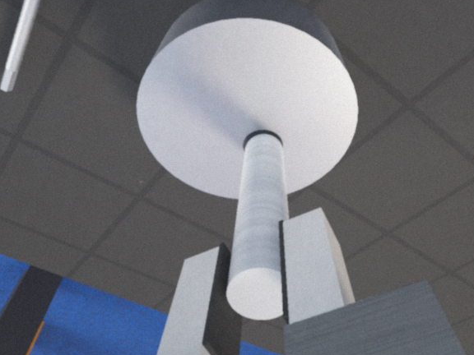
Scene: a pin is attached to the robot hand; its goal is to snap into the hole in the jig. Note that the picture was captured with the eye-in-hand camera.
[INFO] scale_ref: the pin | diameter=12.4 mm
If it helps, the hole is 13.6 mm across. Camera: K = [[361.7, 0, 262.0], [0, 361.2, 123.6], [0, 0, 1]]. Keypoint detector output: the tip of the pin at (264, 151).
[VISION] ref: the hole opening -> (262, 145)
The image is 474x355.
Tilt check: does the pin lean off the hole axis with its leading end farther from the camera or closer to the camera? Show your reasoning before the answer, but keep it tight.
Leading end at (264, 151)
50 mm back along its center line: (261, 260)
If it were straight, that would be at (265, 300)
The difference has a component of 32.6 px closer to the camera
At about 2.64 px/mm, that's 32.6 / 2.64 = 12.3 mm
Its back end leans asin(12.3 / 50) = 14° that way, so its leading end points farther from the camera
Answer: Farther
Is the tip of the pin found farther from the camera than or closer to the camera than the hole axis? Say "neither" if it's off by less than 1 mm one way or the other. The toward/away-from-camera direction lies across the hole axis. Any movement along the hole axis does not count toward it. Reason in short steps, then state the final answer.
Leading end at (264, 151), hole at (262, 145)
Gap along the axis ≈ 3.0 mm
Pushed straight in, it lands at (263, 145)
Its miss has a component of 0.0 px farther from the camera
Scale that way ≈ 2.3 px/mm
Offset = 0.0 / 2.3 = 0.0 mm
Answer: neither
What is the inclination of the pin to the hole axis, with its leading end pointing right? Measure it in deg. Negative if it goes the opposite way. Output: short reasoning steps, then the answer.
Leading end at (264, 151)
50 mm back along its center line: (261, 260)
If it were straight, that would be at (265, 300)
The difference has a component of 3.6 px left
At about 4.77 px/mm, that's 3.6 / 4.77 = 0.8 mm
Its back end leans asin(0.8 / 50) = 1° that way, so its leading end points right
Answer: 1
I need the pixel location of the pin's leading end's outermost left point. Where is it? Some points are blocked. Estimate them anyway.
(245, 151)
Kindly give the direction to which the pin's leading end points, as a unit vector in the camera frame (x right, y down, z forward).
[0.01, -0.37, 0.93]
